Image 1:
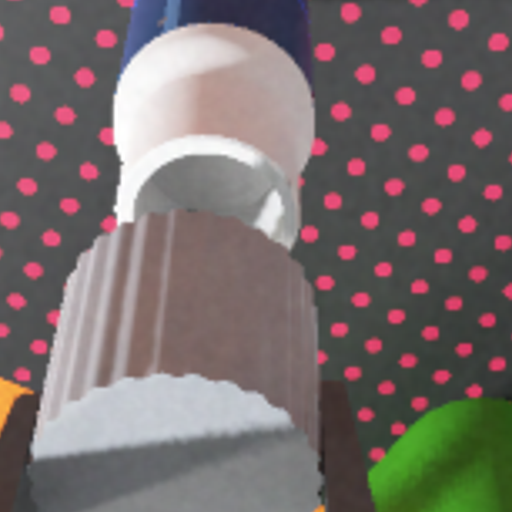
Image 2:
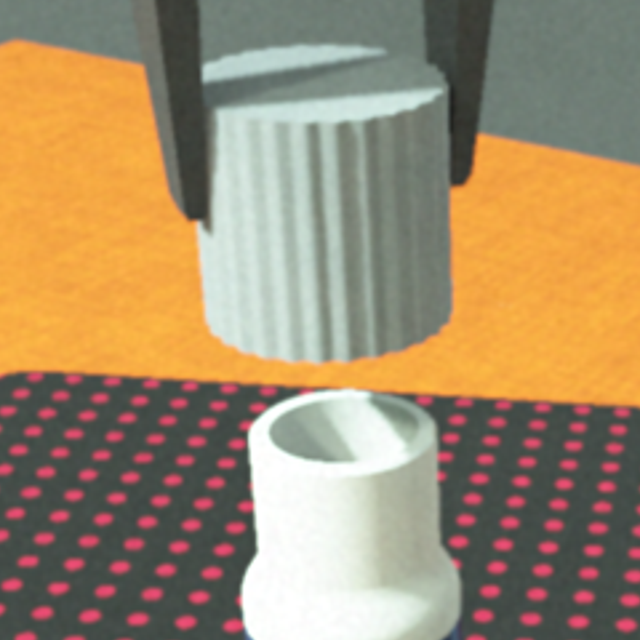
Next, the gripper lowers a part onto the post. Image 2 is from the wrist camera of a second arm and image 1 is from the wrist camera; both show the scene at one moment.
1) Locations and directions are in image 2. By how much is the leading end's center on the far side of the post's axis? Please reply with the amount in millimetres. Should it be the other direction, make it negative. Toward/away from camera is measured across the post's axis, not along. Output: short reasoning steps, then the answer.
Image 2: leading end at (330, 312), post at (343, 429)
Image 1: leading end at (191, 316), post at (208, 218)
Let g be the gap along the axis, d the offset away from image 2's camera, and s the offset to the right in image 2
s ≈ -0.8 mm
In image 2 it looks 14.2 mm out along the axis: 0.9 g + 0.45 d = 14.2
In image 1 it looks 11.5 mm out along the axis: 0.54 g - 0.82 d + 0.16 s = 11.5
Solving: g = 17.2 mm, d = -2.9 mm
=> -2.9

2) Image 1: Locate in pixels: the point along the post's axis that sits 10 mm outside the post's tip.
(205, 264)

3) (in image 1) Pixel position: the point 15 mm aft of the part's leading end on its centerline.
(183, 399)

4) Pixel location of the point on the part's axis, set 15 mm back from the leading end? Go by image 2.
(323, 194)

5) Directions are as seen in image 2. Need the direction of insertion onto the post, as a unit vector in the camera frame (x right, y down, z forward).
[-0.03, 0.86, 0.50]

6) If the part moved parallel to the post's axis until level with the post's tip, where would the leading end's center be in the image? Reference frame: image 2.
(338, 439)

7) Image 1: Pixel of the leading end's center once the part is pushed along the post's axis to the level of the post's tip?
(197, 234)

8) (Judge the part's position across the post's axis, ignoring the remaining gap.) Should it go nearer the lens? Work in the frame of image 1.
Yes

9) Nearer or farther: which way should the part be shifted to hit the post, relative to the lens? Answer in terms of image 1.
Nearer
